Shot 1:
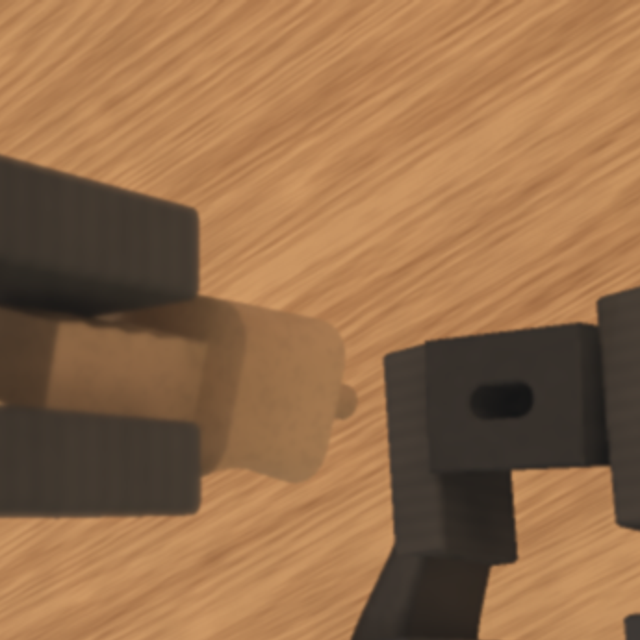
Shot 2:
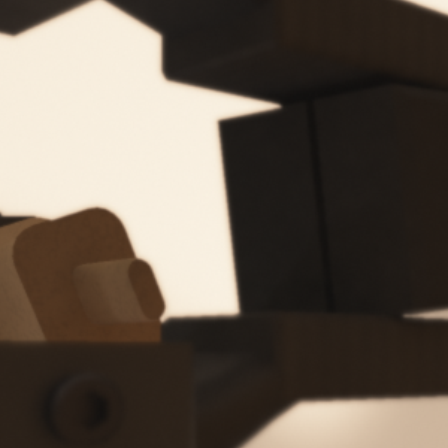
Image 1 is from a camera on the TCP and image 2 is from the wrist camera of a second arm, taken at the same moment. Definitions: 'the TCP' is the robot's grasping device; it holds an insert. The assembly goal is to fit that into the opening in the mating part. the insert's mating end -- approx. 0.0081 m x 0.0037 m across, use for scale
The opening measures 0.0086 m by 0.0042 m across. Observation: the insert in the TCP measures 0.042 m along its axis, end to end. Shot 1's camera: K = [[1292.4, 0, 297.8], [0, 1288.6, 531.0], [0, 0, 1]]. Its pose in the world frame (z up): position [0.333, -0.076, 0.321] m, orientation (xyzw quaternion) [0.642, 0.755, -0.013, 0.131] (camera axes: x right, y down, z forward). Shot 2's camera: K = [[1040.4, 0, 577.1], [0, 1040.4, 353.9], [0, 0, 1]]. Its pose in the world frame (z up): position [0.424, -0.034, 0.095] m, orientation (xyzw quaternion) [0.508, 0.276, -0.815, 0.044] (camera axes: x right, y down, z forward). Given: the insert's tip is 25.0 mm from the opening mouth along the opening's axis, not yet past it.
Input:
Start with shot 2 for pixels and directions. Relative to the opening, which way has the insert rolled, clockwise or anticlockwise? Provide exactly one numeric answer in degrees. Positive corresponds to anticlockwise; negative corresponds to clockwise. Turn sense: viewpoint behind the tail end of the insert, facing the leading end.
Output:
-16

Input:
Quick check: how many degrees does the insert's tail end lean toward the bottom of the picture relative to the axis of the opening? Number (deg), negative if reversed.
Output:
1

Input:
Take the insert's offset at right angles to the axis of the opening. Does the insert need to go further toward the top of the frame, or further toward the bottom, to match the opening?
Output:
Further toward the top

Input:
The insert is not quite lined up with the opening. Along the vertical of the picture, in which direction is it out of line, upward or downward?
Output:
Downward

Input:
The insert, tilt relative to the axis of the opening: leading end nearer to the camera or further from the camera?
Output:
Nearer

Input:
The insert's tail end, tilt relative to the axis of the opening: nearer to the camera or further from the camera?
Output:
Further

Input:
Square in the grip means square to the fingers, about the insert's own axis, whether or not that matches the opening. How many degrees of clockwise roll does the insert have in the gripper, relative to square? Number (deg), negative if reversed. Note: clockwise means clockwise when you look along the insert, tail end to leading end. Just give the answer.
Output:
16

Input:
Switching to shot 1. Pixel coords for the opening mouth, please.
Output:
[499, 401]

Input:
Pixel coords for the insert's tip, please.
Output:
[329, 398]

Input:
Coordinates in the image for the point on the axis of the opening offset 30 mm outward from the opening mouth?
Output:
[347, 393]

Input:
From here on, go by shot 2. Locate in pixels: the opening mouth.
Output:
[285, 221]

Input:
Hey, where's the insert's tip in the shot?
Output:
[147, 289]

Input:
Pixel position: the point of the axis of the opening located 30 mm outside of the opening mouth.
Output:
[114, 241]

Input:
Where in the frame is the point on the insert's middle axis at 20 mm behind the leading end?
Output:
[58, 298]

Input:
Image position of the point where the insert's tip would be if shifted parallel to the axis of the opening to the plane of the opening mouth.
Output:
[292, 278]

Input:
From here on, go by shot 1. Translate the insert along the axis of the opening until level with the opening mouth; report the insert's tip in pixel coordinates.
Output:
[454, 403]
